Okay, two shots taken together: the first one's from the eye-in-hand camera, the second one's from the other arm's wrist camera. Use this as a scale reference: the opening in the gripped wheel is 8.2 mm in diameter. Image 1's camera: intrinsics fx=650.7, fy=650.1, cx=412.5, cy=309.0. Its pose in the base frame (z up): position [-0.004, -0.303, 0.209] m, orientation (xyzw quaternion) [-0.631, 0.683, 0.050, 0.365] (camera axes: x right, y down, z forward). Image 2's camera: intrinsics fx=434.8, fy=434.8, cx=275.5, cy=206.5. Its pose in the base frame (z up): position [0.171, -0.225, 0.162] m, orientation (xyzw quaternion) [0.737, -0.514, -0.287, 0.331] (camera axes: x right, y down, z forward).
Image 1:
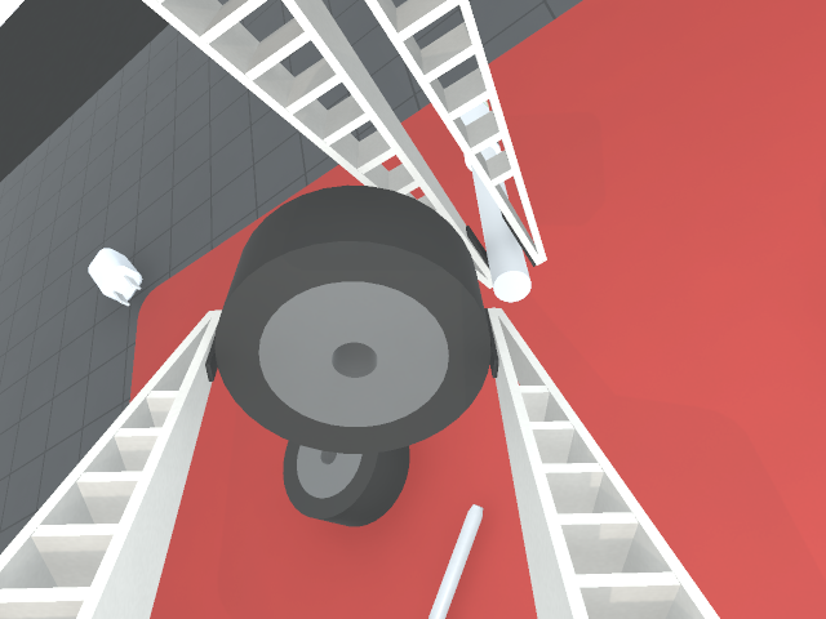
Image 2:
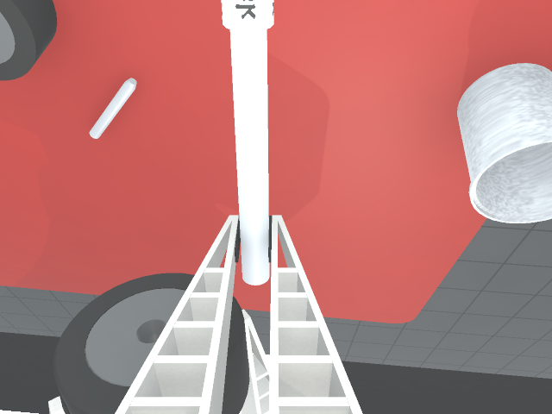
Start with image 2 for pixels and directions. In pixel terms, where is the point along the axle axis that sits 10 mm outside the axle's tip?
[256, 302]
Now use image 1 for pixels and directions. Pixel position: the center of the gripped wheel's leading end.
[358, 293]
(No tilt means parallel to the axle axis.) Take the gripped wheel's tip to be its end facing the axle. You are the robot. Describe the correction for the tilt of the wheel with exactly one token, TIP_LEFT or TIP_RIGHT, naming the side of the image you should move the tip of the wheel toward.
TIP_RIGHT
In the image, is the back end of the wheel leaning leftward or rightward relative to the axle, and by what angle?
Rightward, 2°
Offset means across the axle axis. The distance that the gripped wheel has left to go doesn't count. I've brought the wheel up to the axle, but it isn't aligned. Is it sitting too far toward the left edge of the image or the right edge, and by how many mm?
The left edge, 31.8 mm
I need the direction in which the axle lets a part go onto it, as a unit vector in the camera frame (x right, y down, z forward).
[0.00, -0.58, 0.81]
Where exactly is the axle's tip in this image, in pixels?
[512, 286]
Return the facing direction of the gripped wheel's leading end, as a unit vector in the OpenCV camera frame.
[-0.04, -0.58, 0.81]
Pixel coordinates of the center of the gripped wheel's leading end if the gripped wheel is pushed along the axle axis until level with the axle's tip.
[359, 283]
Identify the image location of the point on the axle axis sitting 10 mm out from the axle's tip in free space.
[518, 314]
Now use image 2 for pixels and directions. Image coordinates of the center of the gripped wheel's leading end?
[152, 331]
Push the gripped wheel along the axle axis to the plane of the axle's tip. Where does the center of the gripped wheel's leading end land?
[150, 320]
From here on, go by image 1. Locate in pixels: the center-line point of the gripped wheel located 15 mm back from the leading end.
[355, 339]
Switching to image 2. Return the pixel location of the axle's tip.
[255, 276]
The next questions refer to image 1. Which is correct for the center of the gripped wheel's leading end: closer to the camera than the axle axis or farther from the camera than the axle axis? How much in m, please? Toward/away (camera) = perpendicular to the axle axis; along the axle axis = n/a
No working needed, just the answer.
0.0029 m closer
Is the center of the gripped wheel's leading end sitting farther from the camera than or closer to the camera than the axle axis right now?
Closer
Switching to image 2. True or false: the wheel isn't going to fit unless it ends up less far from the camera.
False
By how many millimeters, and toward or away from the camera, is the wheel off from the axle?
11.8 mm toward the camera.
